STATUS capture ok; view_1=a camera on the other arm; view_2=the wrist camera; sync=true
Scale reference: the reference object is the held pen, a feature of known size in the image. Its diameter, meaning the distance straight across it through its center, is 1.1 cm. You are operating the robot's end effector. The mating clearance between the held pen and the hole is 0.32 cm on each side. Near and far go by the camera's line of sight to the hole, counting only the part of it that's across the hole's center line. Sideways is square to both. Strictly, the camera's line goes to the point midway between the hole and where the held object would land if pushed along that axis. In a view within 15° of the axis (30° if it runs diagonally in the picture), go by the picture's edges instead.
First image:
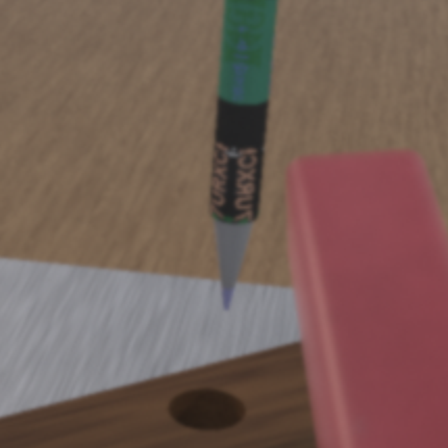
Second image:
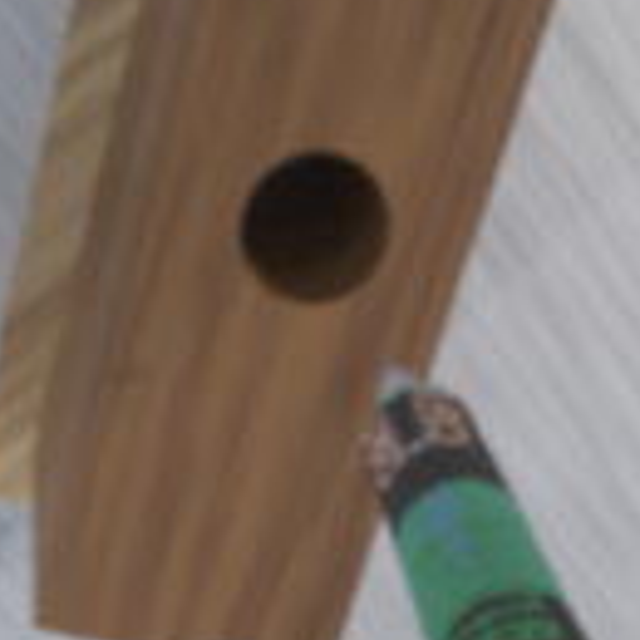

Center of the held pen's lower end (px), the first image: (226, 308)
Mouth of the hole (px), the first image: (206, 409)
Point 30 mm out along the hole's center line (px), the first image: (212, 289)
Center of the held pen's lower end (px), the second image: (390, 371)
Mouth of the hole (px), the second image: (314, 229)
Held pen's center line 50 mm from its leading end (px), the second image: (457, 530)
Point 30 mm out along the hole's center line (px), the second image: (353, 296)
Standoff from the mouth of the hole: 18.9 mm
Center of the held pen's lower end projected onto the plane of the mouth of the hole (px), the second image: (364, 324)
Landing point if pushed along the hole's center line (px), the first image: (222, 381)
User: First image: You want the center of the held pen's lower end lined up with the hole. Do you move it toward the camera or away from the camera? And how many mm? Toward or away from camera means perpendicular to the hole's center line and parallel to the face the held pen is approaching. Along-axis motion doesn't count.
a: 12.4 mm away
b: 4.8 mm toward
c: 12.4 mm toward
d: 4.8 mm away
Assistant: c
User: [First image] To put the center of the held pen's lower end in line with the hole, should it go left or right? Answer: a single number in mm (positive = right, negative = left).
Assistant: -3.2
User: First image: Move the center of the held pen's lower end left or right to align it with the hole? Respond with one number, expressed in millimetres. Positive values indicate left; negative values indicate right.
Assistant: +3.2
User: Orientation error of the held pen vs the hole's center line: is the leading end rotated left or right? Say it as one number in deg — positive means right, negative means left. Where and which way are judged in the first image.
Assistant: -1
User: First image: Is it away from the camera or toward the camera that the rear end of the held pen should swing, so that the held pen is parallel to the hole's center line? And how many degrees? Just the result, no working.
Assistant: Away, 3 degrees
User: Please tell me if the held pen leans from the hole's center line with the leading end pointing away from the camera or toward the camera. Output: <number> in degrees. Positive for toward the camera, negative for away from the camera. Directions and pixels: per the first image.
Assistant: -3
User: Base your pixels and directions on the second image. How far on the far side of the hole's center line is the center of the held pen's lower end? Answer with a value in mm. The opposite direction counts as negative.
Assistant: +12.8
